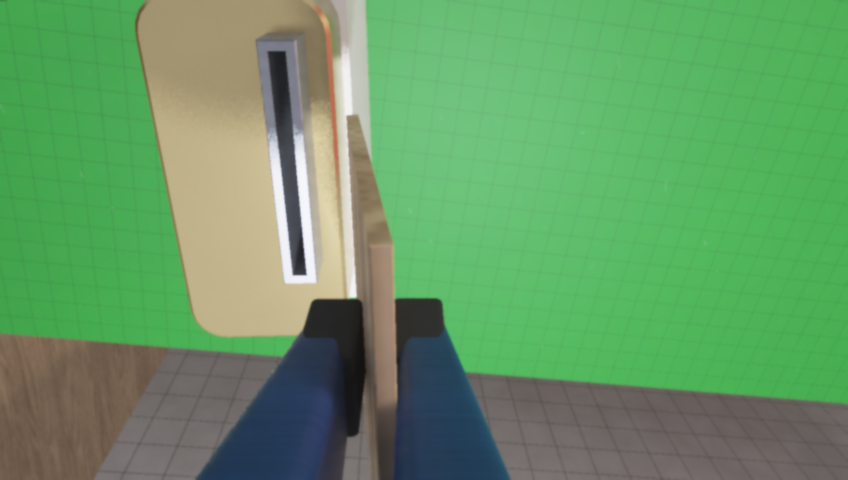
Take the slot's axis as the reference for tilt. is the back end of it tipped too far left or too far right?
right

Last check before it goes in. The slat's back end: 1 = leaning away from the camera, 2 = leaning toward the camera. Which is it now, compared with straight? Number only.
2

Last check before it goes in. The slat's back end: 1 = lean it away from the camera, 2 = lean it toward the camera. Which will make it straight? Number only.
1

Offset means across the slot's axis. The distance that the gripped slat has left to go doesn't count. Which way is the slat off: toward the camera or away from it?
Away from the camera, 0.9 mm.

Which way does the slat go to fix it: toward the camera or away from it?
Toward the camera, 0.9 mm.

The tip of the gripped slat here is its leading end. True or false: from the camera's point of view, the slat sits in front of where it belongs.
False

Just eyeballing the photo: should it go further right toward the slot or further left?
It should go further left.
